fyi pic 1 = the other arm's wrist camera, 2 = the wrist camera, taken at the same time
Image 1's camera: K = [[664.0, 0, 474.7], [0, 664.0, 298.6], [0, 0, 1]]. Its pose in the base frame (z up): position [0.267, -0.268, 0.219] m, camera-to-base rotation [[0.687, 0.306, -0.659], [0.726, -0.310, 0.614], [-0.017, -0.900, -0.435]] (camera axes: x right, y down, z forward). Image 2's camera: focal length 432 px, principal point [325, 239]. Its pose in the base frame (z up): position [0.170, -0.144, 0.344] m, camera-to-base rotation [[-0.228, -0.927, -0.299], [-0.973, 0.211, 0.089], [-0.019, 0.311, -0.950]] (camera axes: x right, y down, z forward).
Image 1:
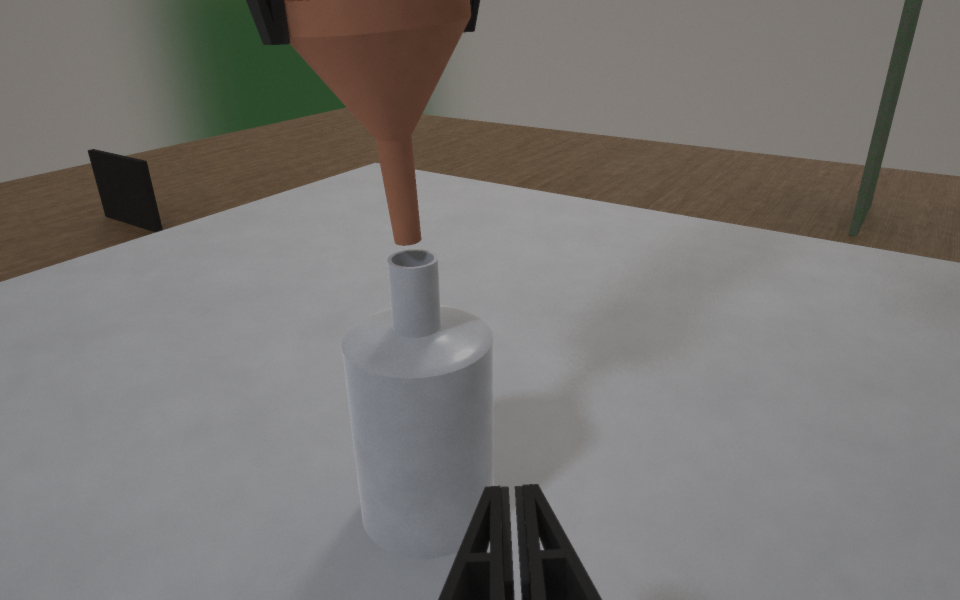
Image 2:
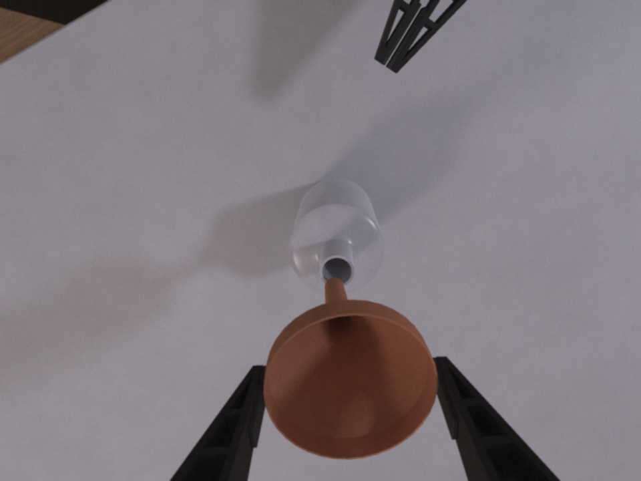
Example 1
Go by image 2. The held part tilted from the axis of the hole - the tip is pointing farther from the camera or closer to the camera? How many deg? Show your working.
Tip at [334, 286]
50 mm back along its center line: [342, 335]
If it were straight, that would be at [334, 333]
The difference has a component of 1.5 px farther from the camera
At about 2.02 px/mm, that's 1.5 / 2.02 = 0.7 mm
Its back end leans asin(0.7 / 50) = 1° that way, so its tip points closer to the camera
Answer: closer, 1°
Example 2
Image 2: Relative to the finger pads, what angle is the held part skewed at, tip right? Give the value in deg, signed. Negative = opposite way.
-4
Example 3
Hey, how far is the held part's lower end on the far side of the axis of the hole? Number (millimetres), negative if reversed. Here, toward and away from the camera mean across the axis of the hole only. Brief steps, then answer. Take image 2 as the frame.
Image 2: tip at [334, 286], hole at [336, 271]
Image 1: tip at [408, 240], hole at [412, 258]
Let g be the gap along the axis, d the offset away from image 2's camera, and s the offset to the right in image 2
s ≈ -1.6 mm
In image 2 it looks 8.0 mm out along the axis: 0.38 g + 0.92 d + 0.01 s = 8.0
In image 1 it looks 7.0 mm out along the axis: 0.93 g + 0.34 d - 0.16 s = 7.0
Solving: g = 4.8 mm, d = 6.7 mm
Answer: 6.7
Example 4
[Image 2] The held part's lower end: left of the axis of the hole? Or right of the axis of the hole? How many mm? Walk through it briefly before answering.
Tip at [334, 286], hole at [336, 271]
Gap along the axis ≈ 4.8 mm
Pushed straight in, it lands at [334, 282]
Its miss has a component of 2.9 px left
Scale that way ≈ 1.81 px/mm
Offset = 2.9 / 1.81 = 1.6 mm
Answer: left, 1.6 mm
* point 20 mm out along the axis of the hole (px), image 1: [409, 207]
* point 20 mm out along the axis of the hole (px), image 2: [337, 286]
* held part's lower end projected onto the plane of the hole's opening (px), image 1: [408, 252]
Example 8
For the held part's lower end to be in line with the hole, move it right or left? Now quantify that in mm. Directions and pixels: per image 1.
right, 1.4 mm
